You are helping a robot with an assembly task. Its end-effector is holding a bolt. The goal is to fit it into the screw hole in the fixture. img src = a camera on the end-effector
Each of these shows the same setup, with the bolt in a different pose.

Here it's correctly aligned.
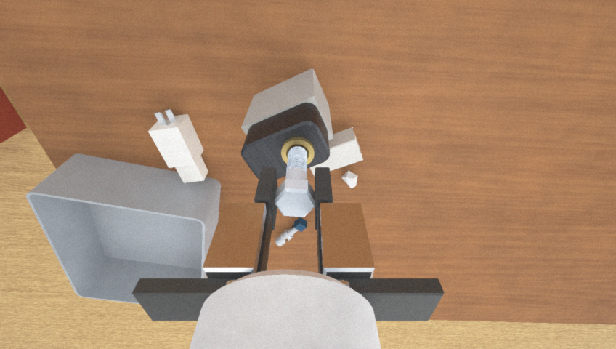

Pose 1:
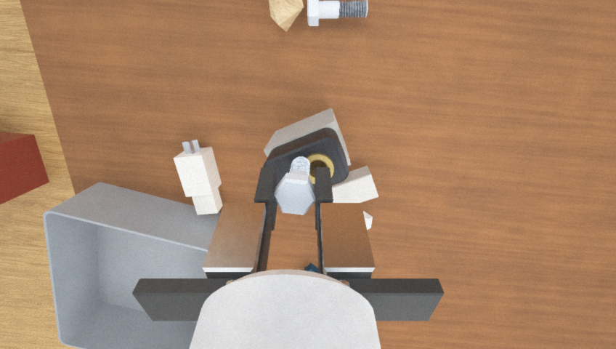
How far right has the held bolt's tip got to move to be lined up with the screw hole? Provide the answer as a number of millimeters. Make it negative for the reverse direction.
10.9

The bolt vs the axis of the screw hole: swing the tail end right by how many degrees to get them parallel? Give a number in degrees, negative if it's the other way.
0

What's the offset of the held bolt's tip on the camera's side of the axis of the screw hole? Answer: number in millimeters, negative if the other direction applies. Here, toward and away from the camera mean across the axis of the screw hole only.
2.0

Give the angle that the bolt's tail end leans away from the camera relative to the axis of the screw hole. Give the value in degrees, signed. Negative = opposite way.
0

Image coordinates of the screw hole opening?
(317,169)

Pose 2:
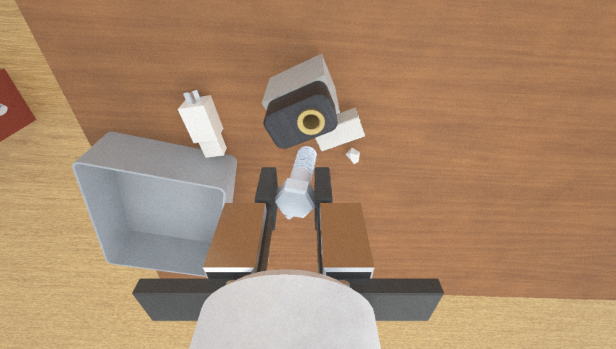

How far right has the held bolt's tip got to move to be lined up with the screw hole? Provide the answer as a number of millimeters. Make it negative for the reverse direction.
2.5

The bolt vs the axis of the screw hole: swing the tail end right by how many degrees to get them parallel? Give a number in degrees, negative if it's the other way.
8

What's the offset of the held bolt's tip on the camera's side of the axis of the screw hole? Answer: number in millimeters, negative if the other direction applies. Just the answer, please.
1.8

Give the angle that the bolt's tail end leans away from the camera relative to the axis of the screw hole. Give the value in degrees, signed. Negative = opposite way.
0

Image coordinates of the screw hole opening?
(311,122)

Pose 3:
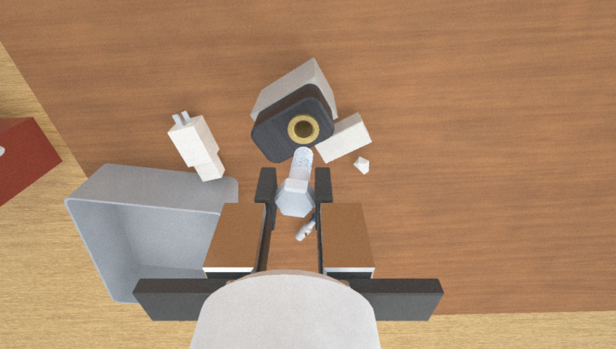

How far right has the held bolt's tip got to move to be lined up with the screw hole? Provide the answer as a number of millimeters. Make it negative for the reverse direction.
-0.9

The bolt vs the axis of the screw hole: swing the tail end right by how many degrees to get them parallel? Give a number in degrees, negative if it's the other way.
5

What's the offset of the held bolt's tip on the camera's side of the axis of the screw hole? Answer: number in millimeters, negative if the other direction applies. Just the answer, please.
-8.3

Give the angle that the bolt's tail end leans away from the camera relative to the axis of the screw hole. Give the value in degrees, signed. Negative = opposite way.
3

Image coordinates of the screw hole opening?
(303,130)

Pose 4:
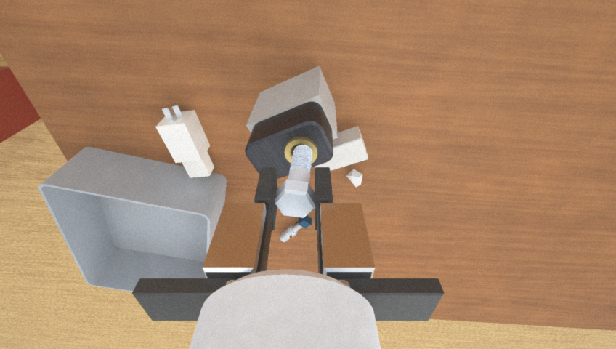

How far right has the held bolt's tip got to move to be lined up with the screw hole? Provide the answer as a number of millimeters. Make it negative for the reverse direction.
-1.3

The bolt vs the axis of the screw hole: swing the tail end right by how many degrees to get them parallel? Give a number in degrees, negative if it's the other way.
3

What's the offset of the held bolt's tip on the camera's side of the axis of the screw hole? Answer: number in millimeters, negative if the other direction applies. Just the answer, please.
1.3

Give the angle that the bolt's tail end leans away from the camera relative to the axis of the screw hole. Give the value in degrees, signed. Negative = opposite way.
2

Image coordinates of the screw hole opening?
(300,153)

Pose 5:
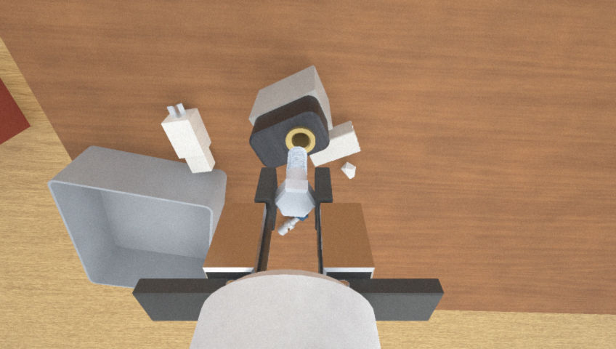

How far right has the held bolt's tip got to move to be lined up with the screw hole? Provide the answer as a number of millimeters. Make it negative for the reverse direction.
1.5

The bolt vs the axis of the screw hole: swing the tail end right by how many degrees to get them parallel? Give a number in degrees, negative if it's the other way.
0

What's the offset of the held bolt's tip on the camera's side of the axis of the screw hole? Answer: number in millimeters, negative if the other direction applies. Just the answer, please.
3.3

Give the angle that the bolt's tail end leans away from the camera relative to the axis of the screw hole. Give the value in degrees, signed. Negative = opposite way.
0

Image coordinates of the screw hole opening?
(300,141)

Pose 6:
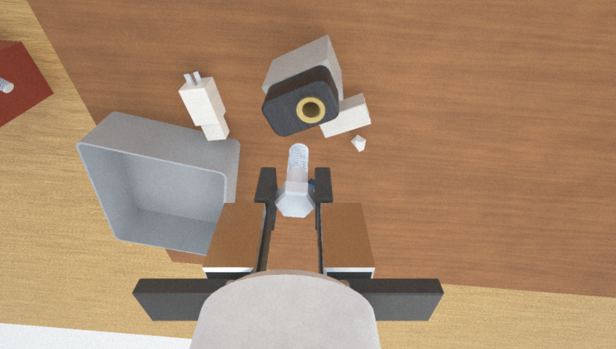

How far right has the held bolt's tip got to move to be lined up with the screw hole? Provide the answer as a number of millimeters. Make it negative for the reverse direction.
4.6

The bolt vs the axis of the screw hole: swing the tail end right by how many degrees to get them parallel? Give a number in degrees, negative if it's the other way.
-2

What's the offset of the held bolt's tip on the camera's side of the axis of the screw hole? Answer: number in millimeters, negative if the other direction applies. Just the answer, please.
-4.8

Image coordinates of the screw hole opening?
(310,110)

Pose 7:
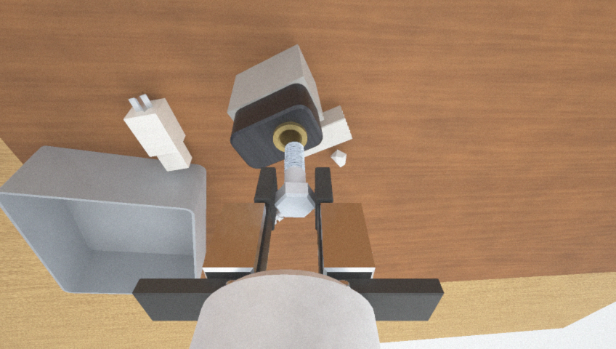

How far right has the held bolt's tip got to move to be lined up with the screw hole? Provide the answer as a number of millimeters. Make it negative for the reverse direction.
-2.1

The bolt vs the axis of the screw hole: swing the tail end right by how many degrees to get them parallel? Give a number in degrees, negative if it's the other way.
2

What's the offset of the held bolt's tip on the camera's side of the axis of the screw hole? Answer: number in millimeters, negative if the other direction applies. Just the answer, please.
-6.4

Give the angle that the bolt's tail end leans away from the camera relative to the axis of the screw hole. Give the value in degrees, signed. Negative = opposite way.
2

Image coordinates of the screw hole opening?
(290,139)
